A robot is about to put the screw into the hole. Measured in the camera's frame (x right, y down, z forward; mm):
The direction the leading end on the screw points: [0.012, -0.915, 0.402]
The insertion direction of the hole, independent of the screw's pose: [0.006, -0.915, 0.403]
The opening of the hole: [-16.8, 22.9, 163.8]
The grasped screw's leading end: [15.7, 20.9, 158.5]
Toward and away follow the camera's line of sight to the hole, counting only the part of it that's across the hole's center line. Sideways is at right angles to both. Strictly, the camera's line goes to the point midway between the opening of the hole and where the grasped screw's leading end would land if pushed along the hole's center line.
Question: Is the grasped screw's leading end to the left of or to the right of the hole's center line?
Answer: Right
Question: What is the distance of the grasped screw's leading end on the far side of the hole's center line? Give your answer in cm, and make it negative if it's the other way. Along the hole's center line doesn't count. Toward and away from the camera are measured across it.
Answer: -0.58
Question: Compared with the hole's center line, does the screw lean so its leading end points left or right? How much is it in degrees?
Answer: 0°
